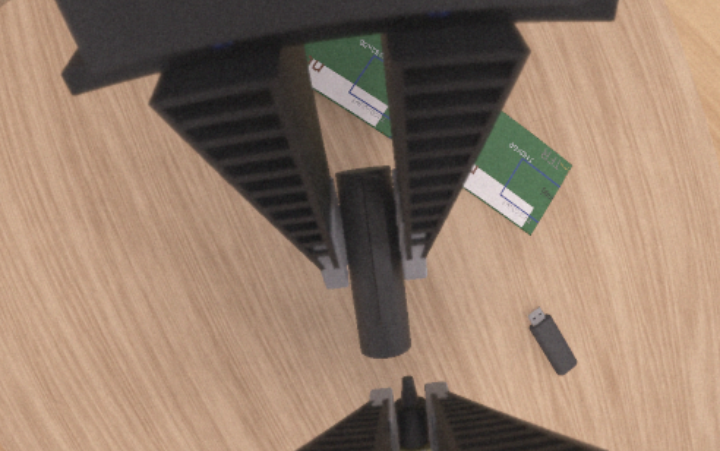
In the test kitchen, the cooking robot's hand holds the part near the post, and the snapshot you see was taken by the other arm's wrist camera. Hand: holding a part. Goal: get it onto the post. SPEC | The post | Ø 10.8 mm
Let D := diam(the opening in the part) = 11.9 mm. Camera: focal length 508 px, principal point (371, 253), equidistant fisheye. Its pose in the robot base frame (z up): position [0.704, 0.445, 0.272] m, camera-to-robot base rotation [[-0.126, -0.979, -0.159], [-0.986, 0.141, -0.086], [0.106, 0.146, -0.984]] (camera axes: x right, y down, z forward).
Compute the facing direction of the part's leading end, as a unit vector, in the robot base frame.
[-1.00, -0.01, -0.08]

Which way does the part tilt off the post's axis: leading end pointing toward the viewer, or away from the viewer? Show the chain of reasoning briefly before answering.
If it were straight, the part would be seen about 69° from end-on
It's seen about 65° from end-on
Its tail end leans 69 - 65 = 4° toward the viewer, so its leading end points away from the viewer
Answer: away

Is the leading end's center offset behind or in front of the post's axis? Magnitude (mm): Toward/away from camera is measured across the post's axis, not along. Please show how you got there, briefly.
Leading end at (386, 347), post at (407, 378)
Gap along the axis ≈ 5.2 mm
Pushed straight on, it lands at (388, 363)
Its miss has a component of 16.9 px away from the viewer
Scale that way ≈ 1.36 px/mm
Offset = 16.9 / 1.36 = 12.4 mm
Answer: behind, 12.4 mm

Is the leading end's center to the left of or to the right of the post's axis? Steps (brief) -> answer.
Leading end at (386, 347), post at (407, 378)
Gap along the axis ≈ 5.2 mm
Pushed straight on, it lands at (388, 363)
Its miss has a component of 17.4 px to the left
Scale that way ≈ 3.4 px/mm
Offset = 17.4 / 3.4 = 5.1 mm
Answer: left

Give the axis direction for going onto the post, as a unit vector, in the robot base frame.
[-1.00, 0.00, -0.02]

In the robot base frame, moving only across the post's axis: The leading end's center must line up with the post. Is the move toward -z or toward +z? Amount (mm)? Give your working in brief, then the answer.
Move to the right ≈ 5.1 mm, along [0.00, -0.99, 0.11]
Move away from the viewer ≈ -12.4 mm, along [0.02, -0.11, -0.99]
z: 5.1 × 0.11 + -12.4 × -0.99 = 12.8 mm
Answer: +z, 12.8 mm

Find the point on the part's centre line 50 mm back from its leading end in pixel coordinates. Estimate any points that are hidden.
(364, 182)

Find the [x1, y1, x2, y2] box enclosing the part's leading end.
[360, 337, 411, 359]

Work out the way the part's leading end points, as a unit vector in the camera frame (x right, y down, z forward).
[0.13, 0.96, 0.24]

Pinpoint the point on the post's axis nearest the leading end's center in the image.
(405, 361)

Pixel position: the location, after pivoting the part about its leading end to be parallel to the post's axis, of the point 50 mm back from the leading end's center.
(365, 181)
